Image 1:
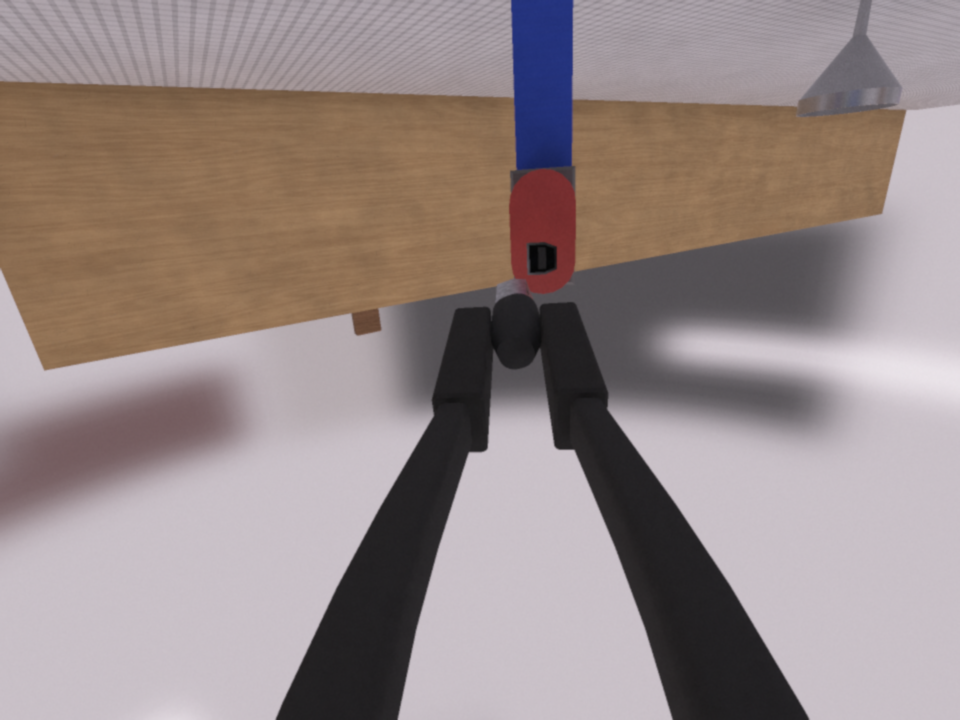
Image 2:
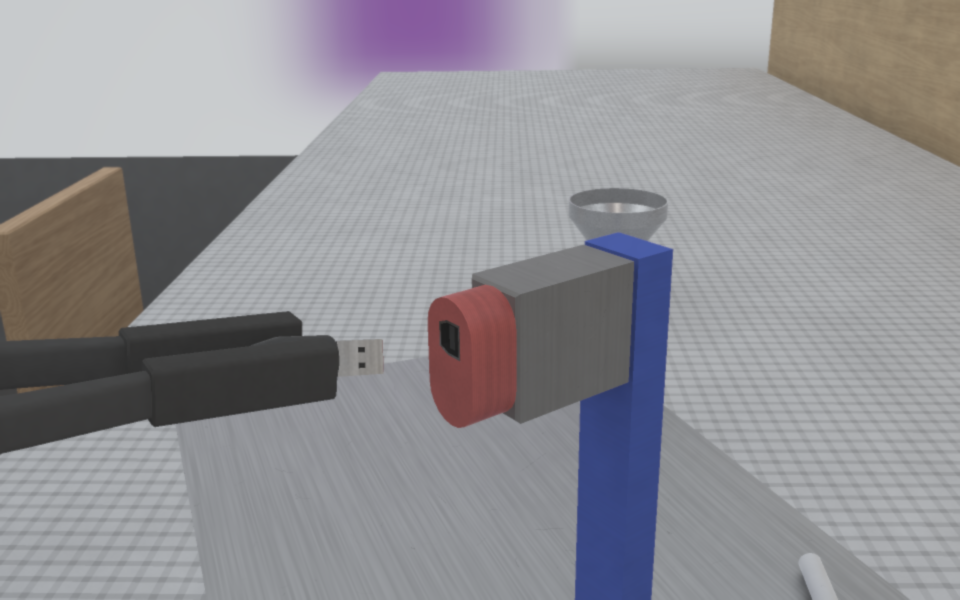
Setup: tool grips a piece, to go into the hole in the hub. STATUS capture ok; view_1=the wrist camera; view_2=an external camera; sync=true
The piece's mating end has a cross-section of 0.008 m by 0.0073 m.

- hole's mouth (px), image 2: (449, 338)

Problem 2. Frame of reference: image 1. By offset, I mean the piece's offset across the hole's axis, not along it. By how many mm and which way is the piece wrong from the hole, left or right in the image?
6.1 mm left
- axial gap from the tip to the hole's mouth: 25.5 mm
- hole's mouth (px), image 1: (541, 258)
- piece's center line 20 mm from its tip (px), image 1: (515, 329)

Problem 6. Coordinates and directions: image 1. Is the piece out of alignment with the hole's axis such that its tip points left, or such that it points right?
left

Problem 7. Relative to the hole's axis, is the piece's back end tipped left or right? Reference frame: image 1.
right
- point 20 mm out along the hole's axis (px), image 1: (540, 270)
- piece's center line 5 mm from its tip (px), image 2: (356, 357)
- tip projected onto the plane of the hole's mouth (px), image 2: (464, 329)

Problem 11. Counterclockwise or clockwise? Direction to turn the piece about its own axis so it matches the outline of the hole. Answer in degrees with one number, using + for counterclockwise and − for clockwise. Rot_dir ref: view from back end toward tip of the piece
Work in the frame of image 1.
-18
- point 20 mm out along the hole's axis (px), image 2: (382, 359)
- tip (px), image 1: (515, 292)

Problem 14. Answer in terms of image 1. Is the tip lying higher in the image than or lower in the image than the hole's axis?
lower

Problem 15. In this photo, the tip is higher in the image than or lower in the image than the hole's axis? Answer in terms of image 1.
lower
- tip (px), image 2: (376, 355)

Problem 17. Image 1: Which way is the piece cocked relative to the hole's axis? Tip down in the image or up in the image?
up

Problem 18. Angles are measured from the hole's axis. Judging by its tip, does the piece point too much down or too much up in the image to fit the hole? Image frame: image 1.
up
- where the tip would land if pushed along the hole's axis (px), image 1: (521, 274)
